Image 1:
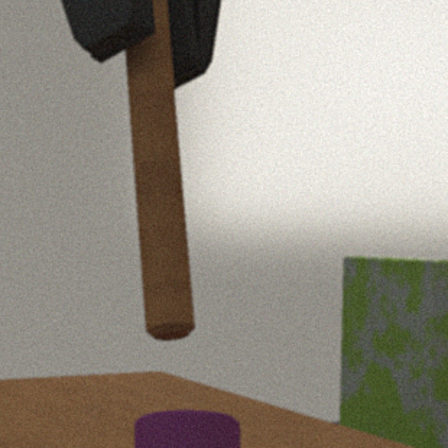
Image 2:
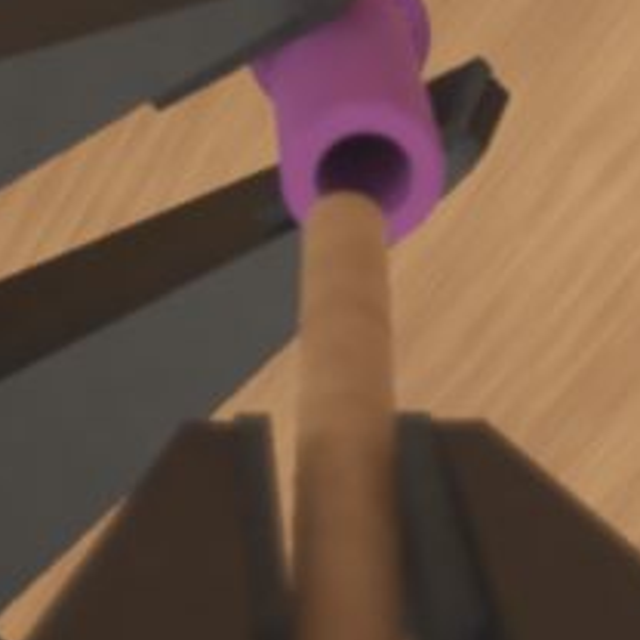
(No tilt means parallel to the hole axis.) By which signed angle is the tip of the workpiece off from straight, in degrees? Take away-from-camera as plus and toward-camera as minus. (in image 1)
+2°
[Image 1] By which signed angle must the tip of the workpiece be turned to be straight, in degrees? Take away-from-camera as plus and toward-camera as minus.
-2°
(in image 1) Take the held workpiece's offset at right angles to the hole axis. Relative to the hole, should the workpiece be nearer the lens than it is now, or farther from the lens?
Farther
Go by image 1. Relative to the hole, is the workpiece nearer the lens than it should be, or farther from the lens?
Nearer
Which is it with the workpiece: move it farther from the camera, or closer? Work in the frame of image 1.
Move it farther from the camera, 1.0 mm.
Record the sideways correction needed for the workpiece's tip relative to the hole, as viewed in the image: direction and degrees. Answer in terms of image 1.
Left, 5°
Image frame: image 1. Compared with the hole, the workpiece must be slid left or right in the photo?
Right
